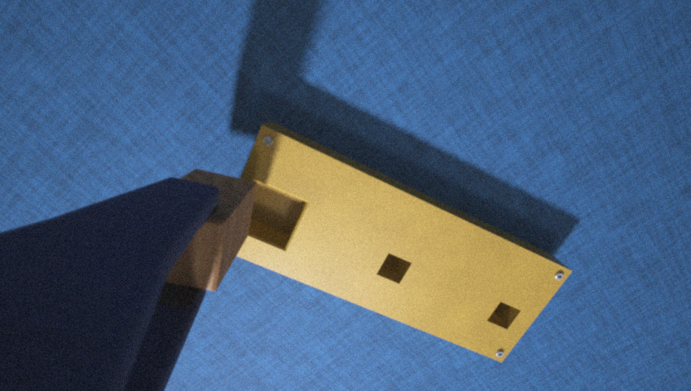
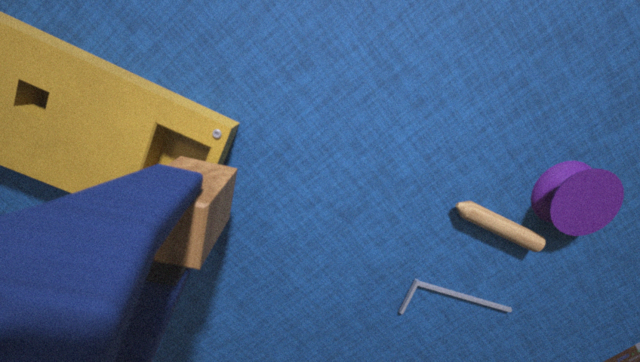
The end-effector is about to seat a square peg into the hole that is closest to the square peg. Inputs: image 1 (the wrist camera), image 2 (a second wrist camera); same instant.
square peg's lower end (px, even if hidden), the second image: [206, 187]
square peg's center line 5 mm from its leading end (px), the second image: [203, 190]
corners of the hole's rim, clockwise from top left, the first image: [253, 179], [306, 203], [284, 249], [233, 227]
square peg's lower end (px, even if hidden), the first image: [223, 202]
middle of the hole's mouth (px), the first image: [269, 215]
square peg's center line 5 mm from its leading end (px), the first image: [220, 206]
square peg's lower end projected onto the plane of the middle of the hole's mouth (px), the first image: [230, 195]

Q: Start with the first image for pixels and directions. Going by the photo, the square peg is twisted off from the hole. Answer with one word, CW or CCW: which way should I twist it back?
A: CW

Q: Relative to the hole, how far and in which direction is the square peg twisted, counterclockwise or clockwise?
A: It's twisted 12.4° counterclockwise.
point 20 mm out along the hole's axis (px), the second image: [157, 172]
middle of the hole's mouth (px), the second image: [174, 161]

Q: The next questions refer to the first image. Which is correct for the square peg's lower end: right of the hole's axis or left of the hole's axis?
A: left
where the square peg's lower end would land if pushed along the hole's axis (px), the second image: [213, 180]
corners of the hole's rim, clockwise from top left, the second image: [156, 124], [209, 148], [191, 194], [140, 173]
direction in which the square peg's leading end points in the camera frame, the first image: [-0.03, -0.31, 0.95]
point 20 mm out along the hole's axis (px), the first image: [261, 231]

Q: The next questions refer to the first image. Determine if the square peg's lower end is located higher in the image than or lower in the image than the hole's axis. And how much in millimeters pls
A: higher, 11 mm

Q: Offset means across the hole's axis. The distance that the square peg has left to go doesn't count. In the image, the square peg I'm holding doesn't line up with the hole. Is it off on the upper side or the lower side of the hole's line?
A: upper
